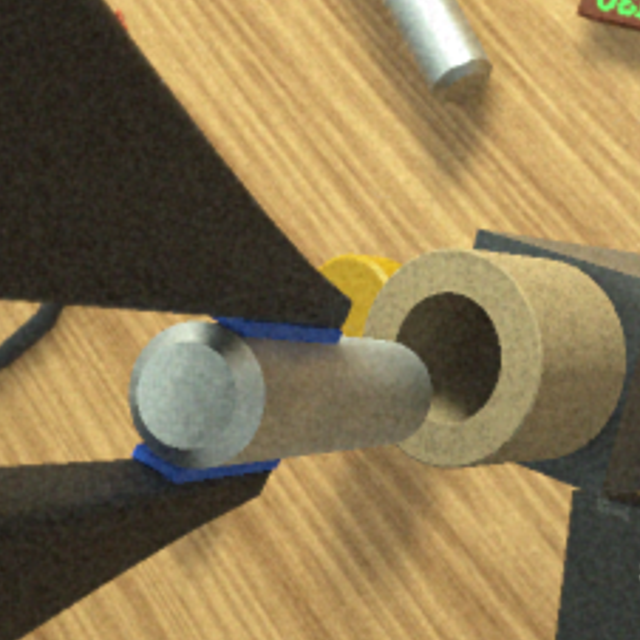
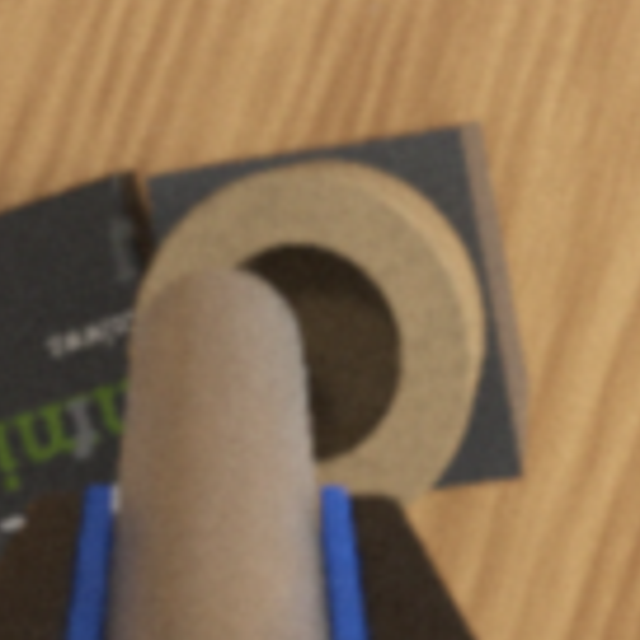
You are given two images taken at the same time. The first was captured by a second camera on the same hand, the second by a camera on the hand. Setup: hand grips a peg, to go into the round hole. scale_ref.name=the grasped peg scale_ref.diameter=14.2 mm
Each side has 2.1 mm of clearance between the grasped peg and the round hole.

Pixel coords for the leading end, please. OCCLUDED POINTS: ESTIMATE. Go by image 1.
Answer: [386, 393]
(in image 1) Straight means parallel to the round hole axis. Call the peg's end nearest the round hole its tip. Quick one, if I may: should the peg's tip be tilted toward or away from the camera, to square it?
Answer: Toward
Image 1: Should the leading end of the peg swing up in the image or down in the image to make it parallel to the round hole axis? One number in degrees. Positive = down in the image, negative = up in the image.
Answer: -1
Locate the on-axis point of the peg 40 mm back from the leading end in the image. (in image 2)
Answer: [216, 608]
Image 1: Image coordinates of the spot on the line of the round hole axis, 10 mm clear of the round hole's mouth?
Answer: [402, 357]
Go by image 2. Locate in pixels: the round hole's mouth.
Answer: [299, 351]
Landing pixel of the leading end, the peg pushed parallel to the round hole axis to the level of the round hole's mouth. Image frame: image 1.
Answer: [421, 392]
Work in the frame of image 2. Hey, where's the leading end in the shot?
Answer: [216, 341]
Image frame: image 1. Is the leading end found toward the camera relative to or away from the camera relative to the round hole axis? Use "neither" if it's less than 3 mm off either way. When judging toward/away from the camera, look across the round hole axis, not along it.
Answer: away
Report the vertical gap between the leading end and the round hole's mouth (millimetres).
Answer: 8.2 mm
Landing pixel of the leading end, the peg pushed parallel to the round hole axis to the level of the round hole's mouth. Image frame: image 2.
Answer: [231, 330]
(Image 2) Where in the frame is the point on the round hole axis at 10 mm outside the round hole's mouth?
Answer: [285, 366]
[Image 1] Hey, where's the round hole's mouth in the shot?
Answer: [446, 358]
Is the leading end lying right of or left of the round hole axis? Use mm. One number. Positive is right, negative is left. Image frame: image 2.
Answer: -6.1
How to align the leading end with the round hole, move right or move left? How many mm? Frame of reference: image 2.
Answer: right, 6.1 mm
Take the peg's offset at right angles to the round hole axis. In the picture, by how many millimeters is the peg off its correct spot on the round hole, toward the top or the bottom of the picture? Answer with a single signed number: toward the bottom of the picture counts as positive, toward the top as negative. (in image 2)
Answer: -1.7 mm
